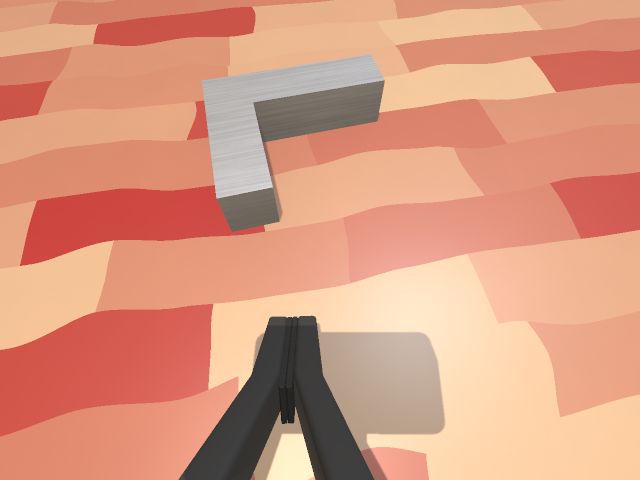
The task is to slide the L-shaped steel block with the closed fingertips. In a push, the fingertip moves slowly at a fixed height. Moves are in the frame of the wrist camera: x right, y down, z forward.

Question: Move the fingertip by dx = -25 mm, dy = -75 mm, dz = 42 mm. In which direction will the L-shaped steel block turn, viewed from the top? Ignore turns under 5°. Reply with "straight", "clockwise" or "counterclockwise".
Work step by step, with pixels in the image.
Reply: The push goes from (293, 332) to (251, 163).
In the image, it goes mostly up.
The center of mass is at (277, 124). Projected to the push's height, it's at (276, 118).
The push's line passes left of the center of mass.
Pushing up, left of the center of mass, turns it clockwise.
Answer: clockwise

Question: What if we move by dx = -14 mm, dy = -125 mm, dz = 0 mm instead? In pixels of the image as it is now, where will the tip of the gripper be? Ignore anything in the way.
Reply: (256, 8)
